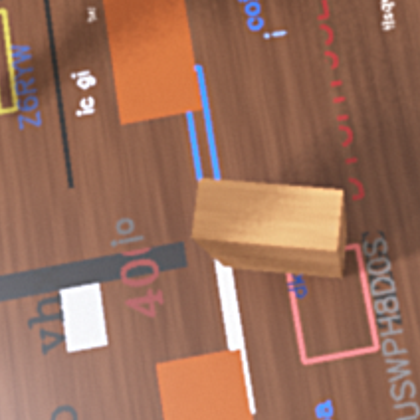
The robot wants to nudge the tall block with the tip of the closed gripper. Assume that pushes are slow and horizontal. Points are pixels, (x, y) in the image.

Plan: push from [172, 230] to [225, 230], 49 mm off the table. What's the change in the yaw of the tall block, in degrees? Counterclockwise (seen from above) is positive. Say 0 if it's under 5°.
0

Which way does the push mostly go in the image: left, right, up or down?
right
